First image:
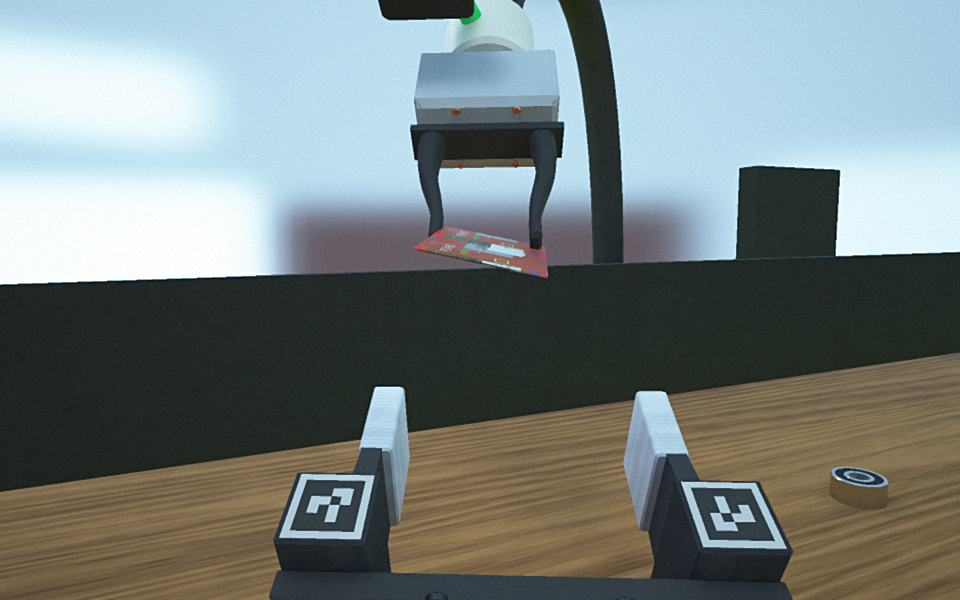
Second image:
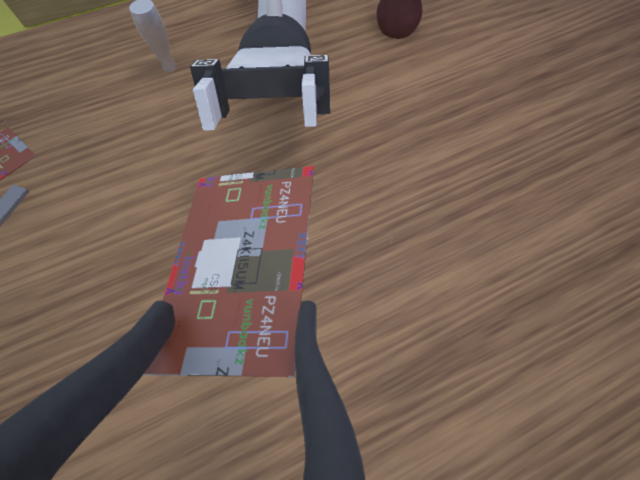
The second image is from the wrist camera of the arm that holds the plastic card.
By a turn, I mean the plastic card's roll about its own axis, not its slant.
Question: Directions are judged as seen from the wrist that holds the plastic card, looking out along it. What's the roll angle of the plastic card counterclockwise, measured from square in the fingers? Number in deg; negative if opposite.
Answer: 12

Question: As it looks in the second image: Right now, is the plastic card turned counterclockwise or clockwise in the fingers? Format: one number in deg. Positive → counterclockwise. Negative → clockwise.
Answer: 12

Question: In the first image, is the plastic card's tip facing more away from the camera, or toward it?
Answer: Toward

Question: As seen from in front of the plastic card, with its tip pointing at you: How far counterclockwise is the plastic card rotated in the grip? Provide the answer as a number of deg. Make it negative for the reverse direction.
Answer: -12
